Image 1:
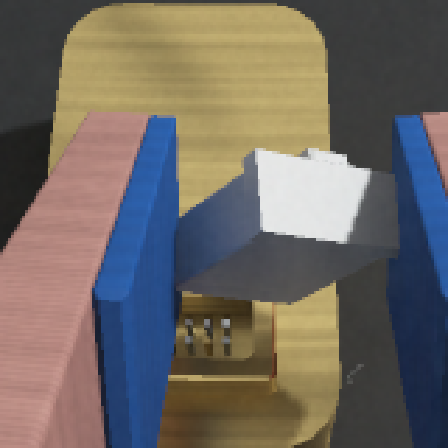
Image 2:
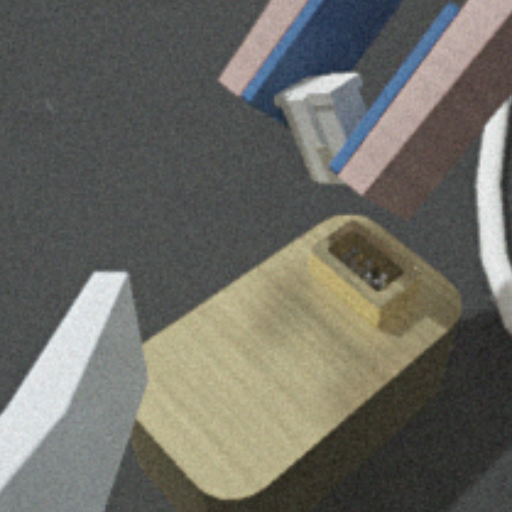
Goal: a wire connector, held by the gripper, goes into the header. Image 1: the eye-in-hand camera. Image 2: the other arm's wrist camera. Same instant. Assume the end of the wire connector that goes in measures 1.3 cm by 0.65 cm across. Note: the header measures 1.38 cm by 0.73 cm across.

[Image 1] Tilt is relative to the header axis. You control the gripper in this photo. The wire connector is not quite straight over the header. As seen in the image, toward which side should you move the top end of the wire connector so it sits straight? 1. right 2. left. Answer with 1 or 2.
2
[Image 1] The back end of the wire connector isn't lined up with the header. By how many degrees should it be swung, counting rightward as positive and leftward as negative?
-33°
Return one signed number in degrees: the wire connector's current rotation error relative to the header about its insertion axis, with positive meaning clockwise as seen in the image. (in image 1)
-5
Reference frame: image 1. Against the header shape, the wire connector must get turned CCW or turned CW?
CW
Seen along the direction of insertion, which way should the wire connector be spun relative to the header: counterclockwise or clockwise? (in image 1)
It should be spun clockwise.
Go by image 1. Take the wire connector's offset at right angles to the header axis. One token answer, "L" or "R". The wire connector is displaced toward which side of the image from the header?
R
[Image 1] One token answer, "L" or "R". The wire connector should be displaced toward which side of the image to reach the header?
L
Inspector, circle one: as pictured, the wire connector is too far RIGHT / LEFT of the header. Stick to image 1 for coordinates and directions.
Right
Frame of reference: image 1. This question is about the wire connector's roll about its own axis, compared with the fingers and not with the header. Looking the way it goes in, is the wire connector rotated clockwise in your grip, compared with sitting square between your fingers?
No
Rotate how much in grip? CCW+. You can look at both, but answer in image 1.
-6°
